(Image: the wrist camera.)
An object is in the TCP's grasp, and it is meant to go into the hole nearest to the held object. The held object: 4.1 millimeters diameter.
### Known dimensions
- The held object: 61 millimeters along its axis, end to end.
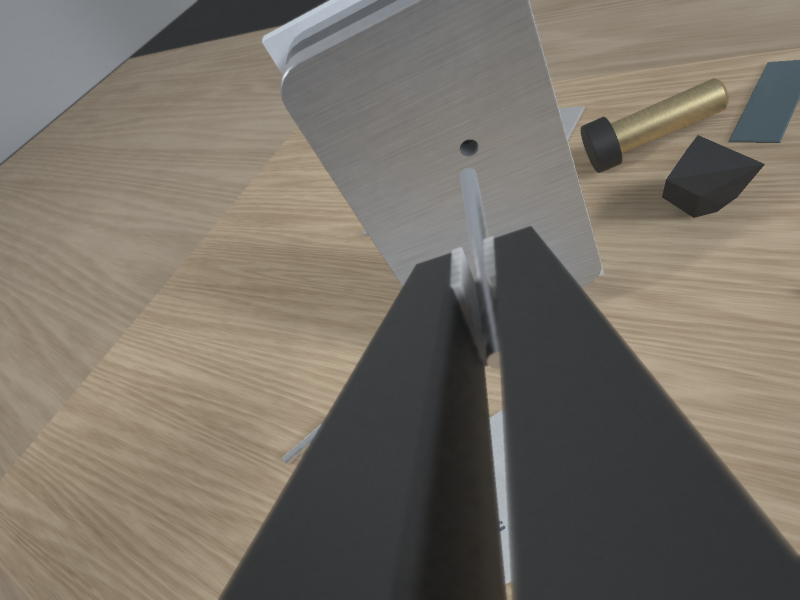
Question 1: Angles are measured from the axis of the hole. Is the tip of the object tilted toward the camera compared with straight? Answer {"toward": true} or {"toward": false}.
{"toward": false}
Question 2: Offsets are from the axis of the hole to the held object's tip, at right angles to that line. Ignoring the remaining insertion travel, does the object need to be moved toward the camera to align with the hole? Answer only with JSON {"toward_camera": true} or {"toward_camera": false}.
{"toward_camera": false}
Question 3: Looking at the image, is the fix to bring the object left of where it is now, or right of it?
The fix is to bring it right.
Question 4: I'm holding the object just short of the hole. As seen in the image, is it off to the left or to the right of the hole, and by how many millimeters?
To the left, 2.0 mm
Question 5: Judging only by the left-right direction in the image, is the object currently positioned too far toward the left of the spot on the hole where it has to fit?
Yes
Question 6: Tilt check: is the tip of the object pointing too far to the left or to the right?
right
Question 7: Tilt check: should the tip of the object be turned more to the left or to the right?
left
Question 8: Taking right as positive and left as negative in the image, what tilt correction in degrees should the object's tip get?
-2°
